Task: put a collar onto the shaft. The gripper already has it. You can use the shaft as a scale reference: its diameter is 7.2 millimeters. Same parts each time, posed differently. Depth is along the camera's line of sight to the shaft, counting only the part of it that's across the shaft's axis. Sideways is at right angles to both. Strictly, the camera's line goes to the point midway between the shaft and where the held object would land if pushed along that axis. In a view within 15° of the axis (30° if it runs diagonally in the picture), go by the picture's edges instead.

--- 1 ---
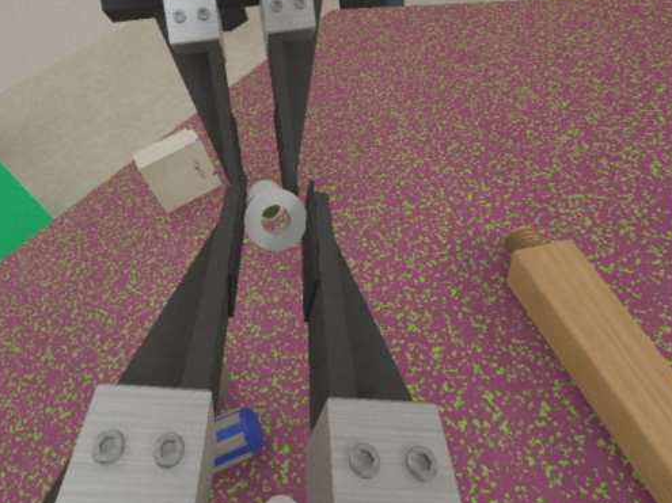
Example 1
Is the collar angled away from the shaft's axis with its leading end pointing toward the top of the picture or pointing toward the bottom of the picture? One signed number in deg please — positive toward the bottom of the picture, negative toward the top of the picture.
0

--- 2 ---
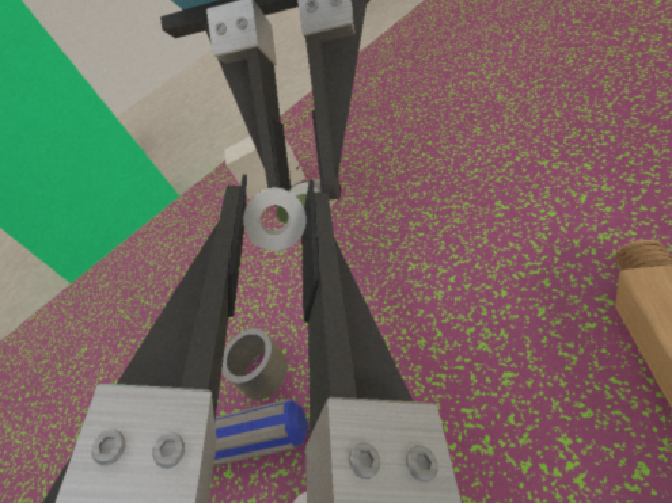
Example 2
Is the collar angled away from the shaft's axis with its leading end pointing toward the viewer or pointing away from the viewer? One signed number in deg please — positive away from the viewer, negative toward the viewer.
15

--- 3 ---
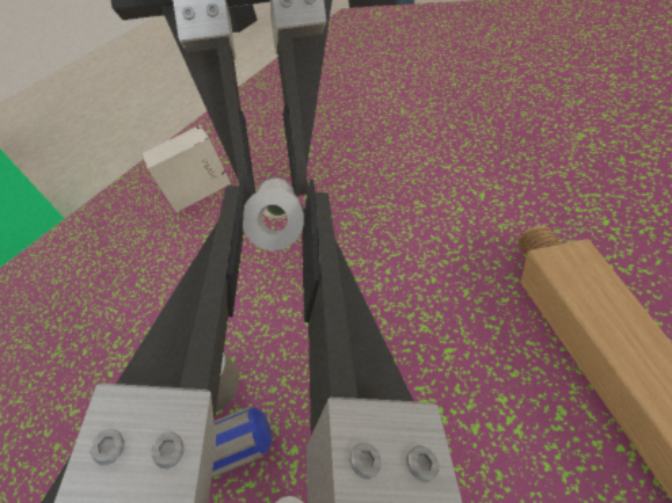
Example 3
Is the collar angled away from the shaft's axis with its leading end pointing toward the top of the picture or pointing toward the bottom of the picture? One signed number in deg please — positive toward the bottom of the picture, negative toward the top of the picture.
1

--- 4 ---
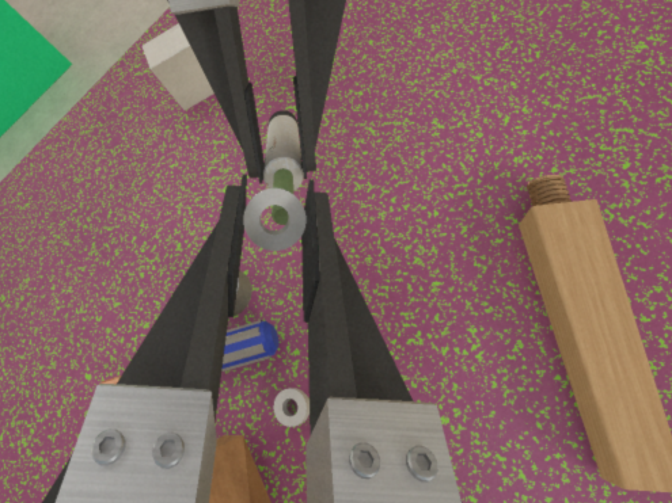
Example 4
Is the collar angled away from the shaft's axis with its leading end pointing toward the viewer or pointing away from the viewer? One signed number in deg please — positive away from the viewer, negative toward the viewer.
24

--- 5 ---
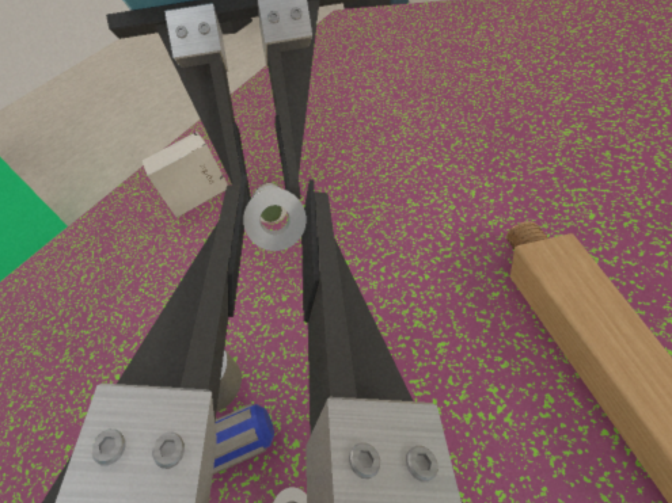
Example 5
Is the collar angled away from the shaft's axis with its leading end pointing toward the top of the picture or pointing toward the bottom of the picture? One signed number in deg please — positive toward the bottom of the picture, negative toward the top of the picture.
0

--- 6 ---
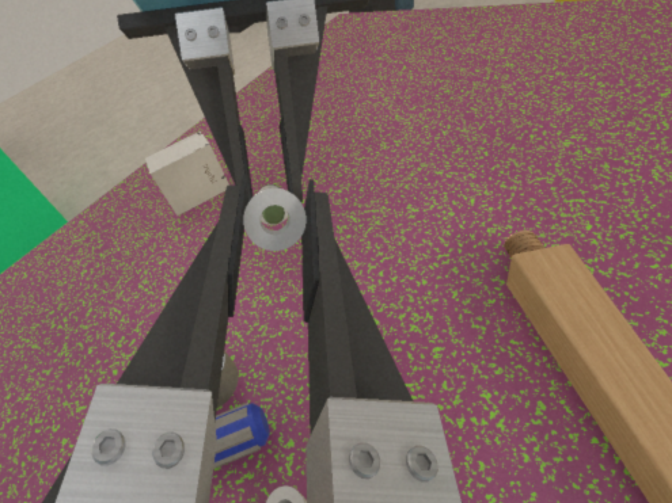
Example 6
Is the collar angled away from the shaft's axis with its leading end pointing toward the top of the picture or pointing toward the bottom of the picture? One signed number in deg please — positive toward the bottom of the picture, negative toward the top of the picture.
0

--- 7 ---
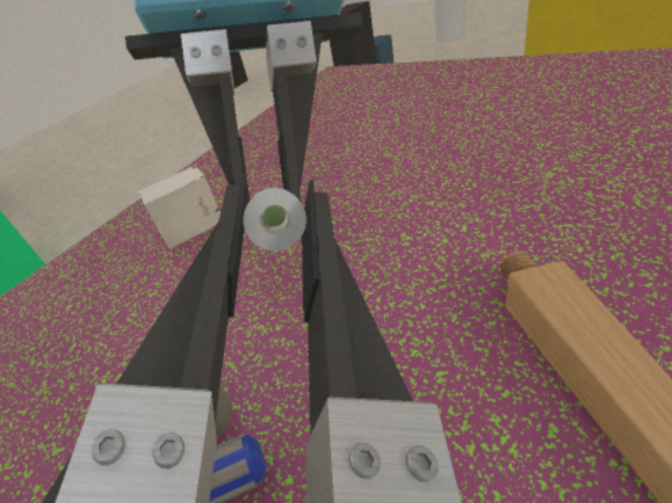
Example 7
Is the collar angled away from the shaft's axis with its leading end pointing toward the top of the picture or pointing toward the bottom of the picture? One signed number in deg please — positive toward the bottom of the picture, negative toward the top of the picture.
-8

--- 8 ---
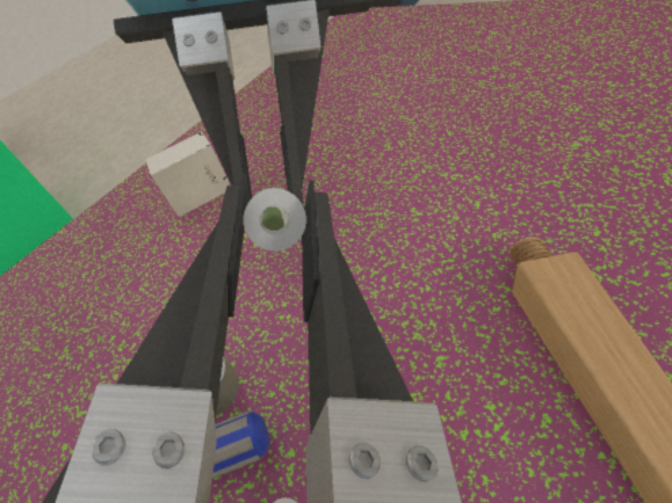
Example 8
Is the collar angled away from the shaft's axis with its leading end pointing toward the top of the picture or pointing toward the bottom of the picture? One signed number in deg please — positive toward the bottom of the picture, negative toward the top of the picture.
1
